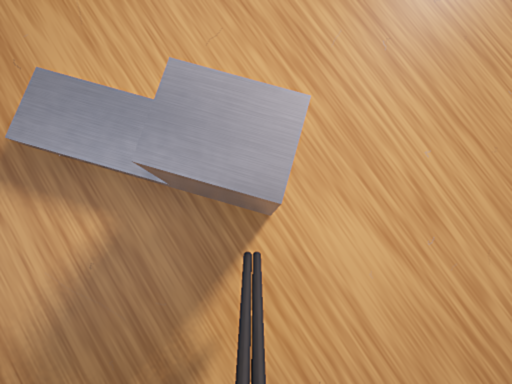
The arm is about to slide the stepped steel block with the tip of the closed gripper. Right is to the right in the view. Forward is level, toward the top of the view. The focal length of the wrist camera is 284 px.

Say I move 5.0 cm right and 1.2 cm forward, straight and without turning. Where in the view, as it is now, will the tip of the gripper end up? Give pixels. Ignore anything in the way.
(379, 240)

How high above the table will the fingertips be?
1.7 cm

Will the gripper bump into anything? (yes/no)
no

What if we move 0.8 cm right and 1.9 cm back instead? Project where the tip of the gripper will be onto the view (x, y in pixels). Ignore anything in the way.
(272, 326)

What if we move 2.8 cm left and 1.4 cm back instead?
(176, 311)
